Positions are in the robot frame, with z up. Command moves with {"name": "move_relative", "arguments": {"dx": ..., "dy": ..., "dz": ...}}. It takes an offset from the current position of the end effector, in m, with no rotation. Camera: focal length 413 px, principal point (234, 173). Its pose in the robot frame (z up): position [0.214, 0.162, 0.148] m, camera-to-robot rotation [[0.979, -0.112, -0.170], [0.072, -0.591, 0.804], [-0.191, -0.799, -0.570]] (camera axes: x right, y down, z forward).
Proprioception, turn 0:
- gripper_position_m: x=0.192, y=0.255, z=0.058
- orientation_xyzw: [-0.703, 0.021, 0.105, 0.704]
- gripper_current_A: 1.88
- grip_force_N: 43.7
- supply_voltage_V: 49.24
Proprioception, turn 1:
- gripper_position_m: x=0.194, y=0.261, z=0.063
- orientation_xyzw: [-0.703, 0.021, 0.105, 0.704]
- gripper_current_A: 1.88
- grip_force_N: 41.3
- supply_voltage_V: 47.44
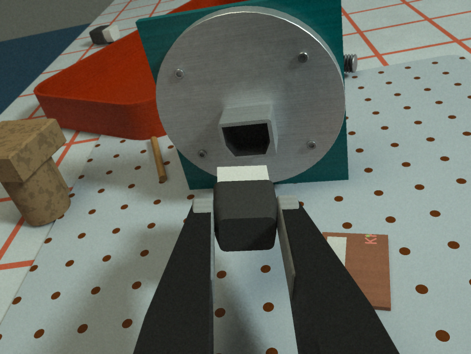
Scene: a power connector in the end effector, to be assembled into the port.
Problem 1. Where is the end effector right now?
x=0.194, y=0.261, z=0.063

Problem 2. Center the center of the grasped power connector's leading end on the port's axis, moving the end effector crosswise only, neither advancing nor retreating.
{"name": "move_relative", "arguments": {"dx": 0.000, "dy": 0.000, "dz": 0.005}}

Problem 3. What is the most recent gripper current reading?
1.88 A
